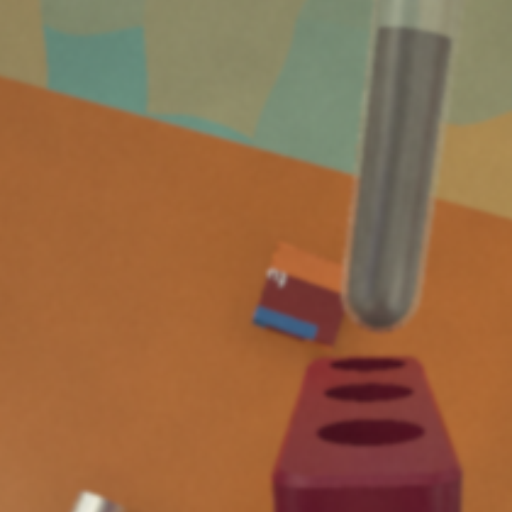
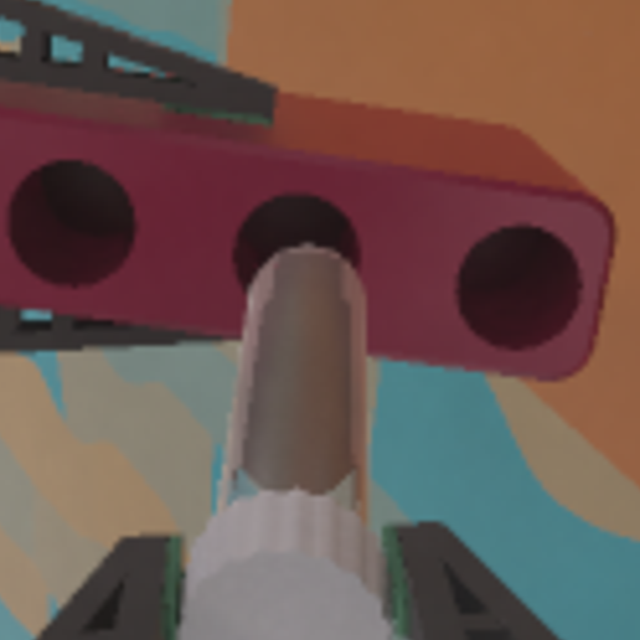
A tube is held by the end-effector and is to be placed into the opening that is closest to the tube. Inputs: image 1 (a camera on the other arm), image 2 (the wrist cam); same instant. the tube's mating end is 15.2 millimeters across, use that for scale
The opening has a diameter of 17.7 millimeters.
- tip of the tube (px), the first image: [375, 331]
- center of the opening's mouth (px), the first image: [368, 392]
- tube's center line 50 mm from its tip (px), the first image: [414, 42]
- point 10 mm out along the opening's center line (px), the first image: [367, 340]
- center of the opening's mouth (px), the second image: [296, 256]
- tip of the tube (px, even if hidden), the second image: [308, 285]
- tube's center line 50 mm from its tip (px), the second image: [297, 442]
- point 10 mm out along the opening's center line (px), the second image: [297, 270]
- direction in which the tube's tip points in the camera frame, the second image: [0.02, -0.43, 0.90]
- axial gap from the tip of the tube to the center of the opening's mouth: 11.6 mm
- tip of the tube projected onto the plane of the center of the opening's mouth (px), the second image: [306, 269]
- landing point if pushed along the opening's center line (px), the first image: [376, 390]
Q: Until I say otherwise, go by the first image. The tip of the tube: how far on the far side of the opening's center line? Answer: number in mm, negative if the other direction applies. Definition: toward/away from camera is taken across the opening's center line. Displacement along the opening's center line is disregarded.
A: 1.6
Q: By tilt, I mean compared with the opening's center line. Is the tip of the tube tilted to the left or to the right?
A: The tip is tilted to the left.
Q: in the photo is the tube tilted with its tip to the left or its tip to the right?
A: left
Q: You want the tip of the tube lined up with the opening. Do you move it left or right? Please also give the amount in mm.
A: left, 1.5 mm
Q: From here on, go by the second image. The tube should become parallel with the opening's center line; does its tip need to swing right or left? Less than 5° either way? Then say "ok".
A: ok
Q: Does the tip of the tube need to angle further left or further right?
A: Further left
